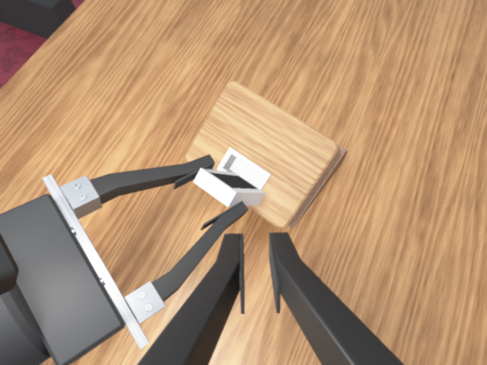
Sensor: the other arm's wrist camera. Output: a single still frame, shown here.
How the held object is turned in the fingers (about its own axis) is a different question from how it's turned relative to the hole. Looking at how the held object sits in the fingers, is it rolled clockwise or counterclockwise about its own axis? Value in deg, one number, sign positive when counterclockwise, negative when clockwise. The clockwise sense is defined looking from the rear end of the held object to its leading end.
22
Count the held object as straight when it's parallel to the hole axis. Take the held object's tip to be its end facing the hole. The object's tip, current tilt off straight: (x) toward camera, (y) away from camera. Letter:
x
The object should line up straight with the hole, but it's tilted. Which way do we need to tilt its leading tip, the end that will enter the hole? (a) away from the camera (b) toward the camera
a
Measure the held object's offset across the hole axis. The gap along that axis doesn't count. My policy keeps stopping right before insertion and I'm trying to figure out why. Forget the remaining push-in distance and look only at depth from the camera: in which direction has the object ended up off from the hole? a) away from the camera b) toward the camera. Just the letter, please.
b
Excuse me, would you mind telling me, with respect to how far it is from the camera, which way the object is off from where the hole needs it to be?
Too near the camera
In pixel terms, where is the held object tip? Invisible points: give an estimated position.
[247, 188]
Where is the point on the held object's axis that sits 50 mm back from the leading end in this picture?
[220, 187]
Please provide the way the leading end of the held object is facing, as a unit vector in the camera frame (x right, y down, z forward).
[0.40, 0.03, 0.91]
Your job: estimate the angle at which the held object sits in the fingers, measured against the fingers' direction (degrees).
44°
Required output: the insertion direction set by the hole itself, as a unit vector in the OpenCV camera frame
[0.33, 0.01, 0.94]
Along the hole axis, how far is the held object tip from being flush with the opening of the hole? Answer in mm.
Can't tell exactly from this far: roughly 0 to 14 mm. A closer look would help.
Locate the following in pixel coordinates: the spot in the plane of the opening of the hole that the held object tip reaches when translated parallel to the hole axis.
[248, 188]
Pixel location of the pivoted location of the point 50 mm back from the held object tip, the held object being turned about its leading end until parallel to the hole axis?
[225, 188]
